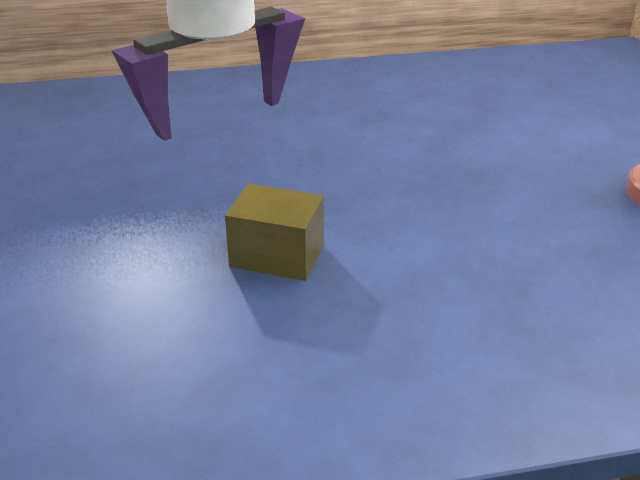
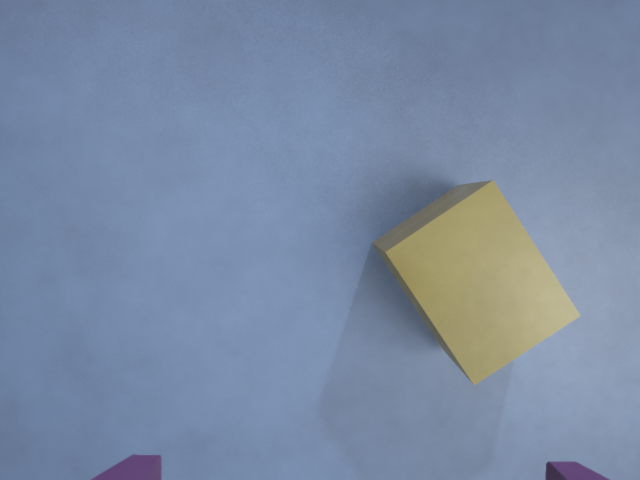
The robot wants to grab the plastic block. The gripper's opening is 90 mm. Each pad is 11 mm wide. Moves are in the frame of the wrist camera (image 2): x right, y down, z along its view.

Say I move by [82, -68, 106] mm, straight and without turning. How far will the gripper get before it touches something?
All the way

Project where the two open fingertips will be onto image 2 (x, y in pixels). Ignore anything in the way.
[421, 210] and [622, 214]

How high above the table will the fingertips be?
66 mm
